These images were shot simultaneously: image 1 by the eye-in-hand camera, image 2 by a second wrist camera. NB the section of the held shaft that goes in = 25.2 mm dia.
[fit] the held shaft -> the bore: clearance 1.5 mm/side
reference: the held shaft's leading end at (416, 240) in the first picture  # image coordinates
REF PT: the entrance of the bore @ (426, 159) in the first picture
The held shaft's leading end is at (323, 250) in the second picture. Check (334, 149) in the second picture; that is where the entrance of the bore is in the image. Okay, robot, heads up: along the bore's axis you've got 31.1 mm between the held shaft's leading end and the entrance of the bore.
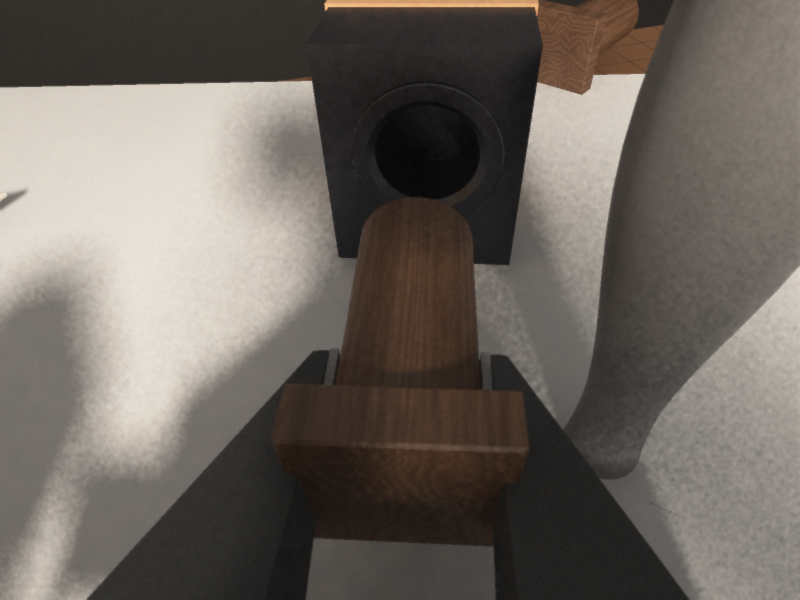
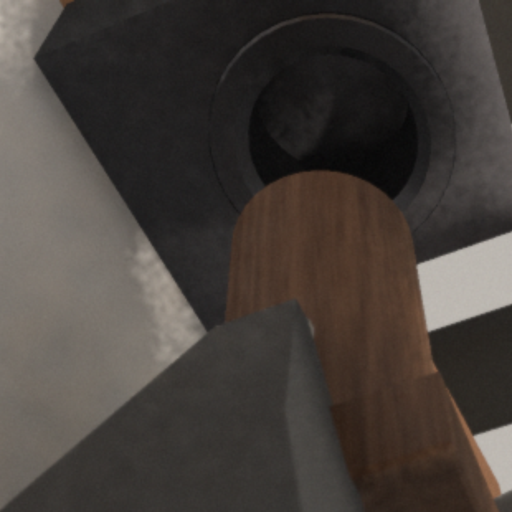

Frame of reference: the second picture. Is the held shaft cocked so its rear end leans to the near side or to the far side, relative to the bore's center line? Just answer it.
Far side
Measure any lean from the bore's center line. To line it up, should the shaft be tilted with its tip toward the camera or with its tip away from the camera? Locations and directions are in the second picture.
Tilt it 2.5° with its tip away from the camera.
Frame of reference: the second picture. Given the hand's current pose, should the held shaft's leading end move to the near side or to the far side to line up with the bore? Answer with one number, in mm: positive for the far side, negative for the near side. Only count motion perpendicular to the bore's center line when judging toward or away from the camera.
-0.7
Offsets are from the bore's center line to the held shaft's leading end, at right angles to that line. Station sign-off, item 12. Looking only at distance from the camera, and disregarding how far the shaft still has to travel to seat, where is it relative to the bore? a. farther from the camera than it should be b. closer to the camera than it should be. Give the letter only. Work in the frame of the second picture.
a
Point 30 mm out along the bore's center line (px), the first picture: (417, 229)
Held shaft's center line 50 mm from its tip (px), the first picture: (405, 434)
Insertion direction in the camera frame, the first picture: [0.10, -0.71, 0.69]
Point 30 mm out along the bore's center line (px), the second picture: (337, 242)
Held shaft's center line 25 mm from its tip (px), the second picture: (328, 364)
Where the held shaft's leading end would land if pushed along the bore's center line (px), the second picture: (322, 153)
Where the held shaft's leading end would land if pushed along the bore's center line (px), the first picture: (426, 166)
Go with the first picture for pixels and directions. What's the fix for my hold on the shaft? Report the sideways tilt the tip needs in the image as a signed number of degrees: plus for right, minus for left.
2.7°
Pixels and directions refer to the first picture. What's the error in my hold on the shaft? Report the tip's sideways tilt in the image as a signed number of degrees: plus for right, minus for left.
-2.7°
